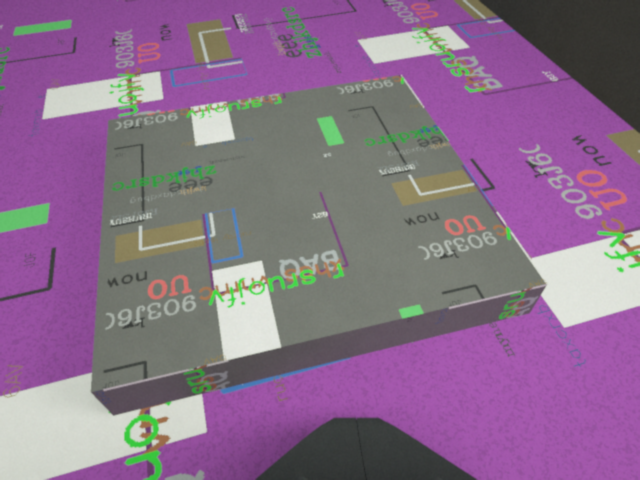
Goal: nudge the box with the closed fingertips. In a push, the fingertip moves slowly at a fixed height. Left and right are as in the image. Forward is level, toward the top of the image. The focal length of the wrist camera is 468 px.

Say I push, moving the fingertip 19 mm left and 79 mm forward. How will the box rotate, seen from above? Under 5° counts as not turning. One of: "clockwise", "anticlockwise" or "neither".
neither

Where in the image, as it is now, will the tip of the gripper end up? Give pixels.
[307, 252]

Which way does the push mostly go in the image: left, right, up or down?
up

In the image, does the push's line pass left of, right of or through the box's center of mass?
Through it

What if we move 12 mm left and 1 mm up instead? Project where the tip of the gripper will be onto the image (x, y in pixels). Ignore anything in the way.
[322, 420]
